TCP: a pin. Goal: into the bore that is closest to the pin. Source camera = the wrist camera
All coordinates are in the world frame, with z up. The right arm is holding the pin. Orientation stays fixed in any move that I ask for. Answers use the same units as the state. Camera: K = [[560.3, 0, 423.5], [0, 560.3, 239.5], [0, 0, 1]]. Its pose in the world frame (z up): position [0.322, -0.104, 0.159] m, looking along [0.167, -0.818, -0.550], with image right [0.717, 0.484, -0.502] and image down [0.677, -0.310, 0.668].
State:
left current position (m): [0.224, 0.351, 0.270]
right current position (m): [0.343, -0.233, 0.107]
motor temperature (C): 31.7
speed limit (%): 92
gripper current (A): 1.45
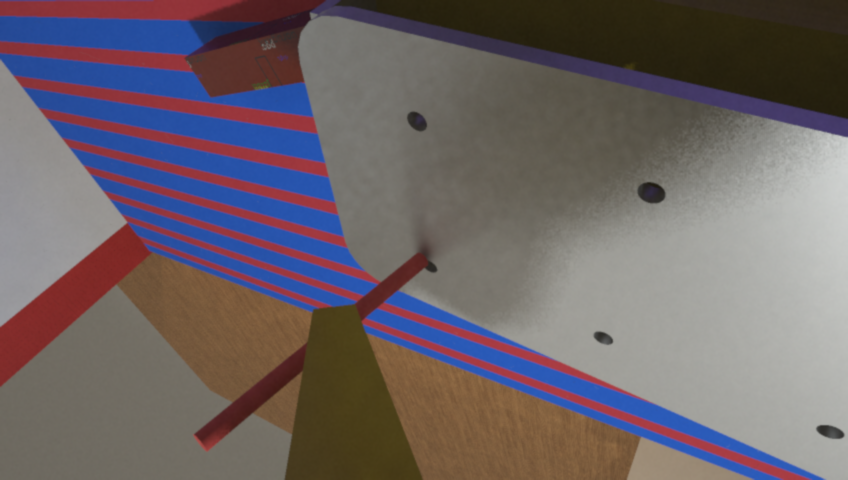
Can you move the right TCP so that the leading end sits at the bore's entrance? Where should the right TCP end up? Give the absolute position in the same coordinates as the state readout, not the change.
[0.346, -0.234, 0.106]
